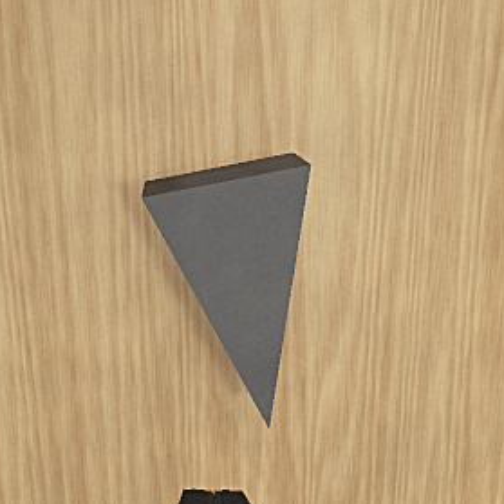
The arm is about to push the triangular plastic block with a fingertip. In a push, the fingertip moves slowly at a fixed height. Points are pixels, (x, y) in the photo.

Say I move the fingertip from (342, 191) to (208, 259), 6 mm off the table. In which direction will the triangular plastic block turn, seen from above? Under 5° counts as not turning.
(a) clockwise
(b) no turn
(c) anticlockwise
c
